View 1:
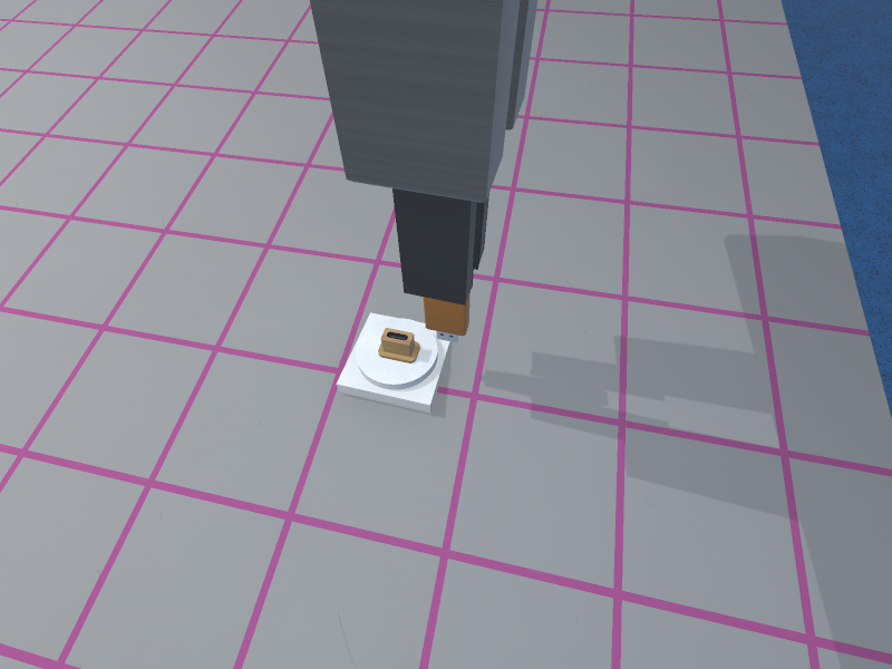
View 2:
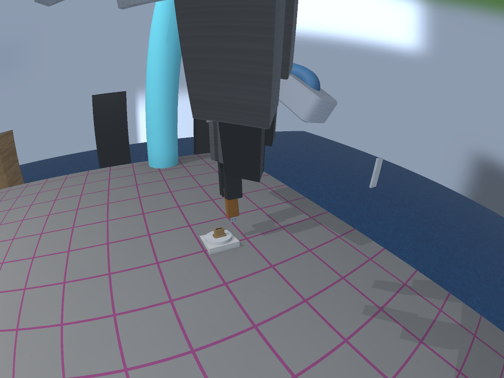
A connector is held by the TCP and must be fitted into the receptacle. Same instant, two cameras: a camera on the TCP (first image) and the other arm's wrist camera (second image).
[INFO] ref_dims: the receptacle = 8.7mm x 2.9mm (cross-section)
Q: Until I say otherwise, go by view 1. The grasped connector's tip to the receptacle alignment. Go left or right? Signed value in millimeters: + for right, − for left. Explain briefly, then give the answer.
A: Tip at (447, 338), receptacle at (397, 336)
Gap along the axis ≈ 4.9 mm
Pushed straight in, it lands at (447, 346)
Its miss has a component of 49.3 px right
Scale that way ≈ 2.58 px/mm
Offset = 49.3 / 2.58 = 19.1 mm
=> -19.1

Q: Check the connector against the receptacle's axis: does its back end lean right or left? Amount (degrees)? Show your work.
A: Tip at (447, 338)
10 mm back along its center line: (447, 320)
If it were straight, that would be at (447, 321)
The difference has a component of 0.4 px left
At about 2.79 px/mm, that's 0.4 / 2.79 = 0.1 mm
Its back end leans asin(0.1 / 10) = 1° that way, so its tip points right
=> left, 1°

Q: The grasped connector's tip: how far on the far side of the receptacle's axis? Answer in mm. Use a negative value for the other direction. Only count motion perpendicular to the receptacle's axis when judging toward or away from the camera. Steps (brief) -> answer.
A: View 1: tip at (447, 338), receptacle at (397, 336)
View 2: tip at (233, 221), receptacle at (218, 228)
Let g be the gap along the axis, d the offset away from view 1's camera, and s the offset to the right in view 1
s ≈ 19.1 mm
In view 1 it looks -3.7 mm out along the axis: 0.62 g + 0.78 d - 0.07 s = -3.7
In view 2 it looks 7.2 mm out along the axis: 0.91 g + 0.32 d + 0.26 s = 7.2
Solving: g = 4.9 mm, d = -6.9 mm
=> -6.9
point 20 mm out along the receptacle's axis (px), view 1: (392, 301)
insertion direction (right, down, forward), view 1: [0.00, 0.62, 0.79]
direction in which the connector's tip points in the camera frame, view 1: [0.02, 0.65, 0.76]
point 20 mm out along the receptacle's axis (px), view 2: (217, 213)
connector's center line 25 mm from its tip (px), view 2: (231, 202)
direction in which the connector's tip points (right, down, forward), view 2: [0.07, 0.97, 0.25]
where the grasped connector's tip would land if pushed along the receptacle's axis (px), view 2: (233, 225)
